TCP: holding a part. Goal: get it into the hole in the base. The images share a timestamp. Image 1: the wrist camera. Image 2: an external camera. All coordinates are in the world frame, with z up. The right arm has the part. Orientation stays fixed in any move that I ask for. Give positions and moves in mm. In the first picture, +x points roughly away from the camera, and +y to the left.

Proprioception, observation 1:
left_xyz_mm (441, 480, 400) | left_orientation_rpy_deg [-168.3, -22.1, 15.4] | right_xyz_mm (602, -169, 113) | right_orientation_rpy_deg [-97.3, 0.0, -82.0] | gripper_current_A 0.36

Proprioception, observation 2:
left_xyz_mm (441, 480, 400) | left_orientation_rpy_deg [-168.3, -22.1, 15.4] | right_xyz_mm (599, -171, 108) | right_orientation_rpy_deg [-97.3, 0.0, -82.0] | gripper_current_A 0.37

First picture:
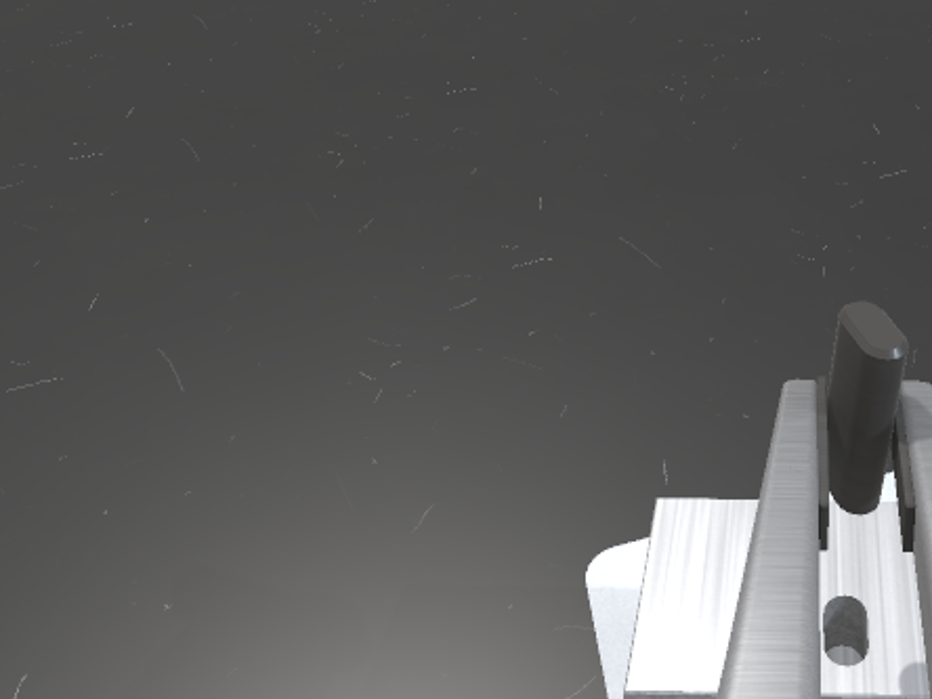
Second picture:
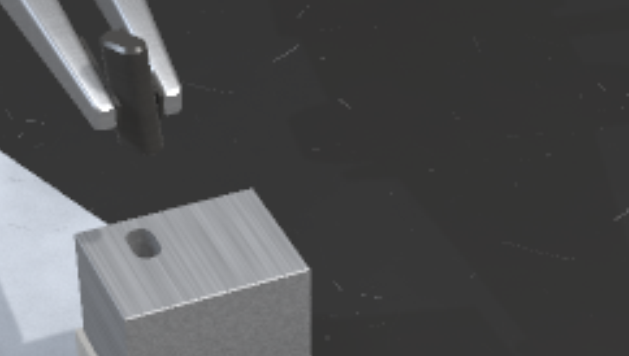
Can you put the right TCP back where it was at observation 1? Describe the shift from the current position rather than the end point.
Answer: (3, 2, 5)

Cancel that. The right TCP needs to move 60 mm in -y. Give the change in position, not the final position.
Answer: (0, -60, 0)

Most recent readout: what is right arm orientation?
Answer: [-97.3, 0.0, -82.0]

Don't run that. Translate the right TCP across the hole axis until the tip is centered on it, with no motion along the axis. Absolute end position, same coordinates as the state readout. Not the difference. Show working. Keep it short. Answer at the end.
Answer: Now at (599, -171, 108)
Move by (-1, -1, 0)
x: 599 - 1 = 598
y: -171 - 1 = -172
z: 108 + 0 = 108
=> (598, -172, 108)
